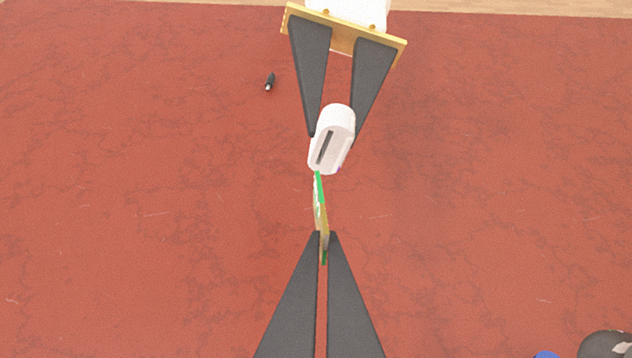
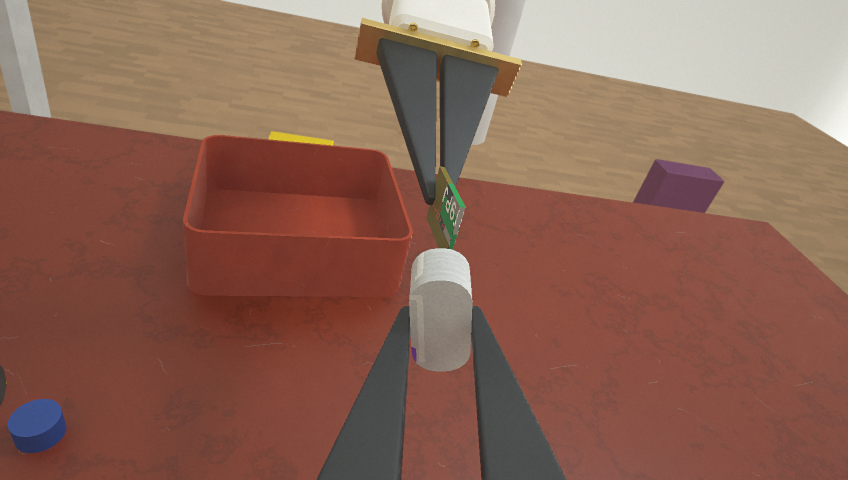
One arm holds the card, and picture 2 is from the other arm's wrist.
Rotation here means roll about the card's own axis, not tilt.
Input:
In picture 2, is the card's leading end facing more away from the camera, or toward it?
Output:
Toward
